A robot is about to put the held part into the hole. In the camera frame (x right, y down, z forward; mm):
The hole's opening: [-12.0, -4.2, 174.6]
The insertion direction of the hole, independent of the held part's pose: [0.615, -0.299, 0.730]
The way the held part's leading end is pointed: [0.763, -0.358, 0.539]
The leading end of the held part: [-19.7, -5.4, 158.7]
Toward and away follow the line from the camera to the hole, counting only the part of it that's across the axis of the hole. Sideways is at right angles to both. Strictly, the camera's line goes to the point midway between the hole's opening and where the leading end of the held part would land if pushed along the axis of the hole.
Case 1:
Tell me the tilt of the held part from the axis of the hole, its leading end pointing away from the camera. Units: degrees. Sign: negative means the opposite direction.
-14

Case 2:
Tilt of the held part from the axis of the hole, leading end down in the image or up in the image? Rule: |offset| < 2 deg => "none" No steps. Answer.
none

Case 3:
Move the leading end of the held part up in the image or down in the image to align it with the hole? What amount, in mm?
down, 5.0 mm

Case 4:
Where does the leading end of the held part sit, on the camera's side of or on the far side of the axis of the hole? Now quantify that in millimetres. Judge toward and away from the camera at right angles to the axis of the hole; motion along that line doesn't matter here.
camera's side, 5.8 mm
